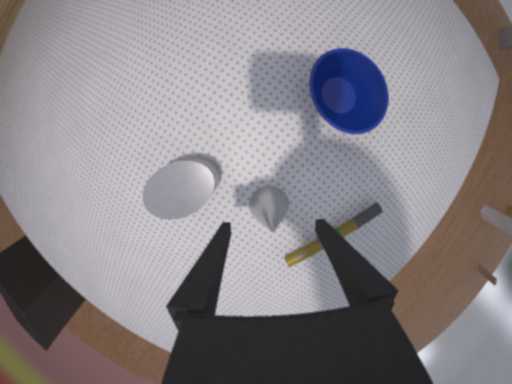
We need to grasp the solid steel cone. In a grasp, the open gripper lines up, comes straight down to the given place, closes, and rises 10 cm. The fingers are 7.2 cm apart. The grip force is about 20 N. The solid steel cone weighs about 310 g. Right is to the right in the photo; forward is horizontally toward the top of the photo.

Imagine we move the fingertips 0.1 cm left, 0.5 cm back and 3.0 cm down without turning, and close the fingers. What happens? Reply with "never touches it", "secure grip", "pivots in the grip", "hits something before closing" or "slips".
secure grip
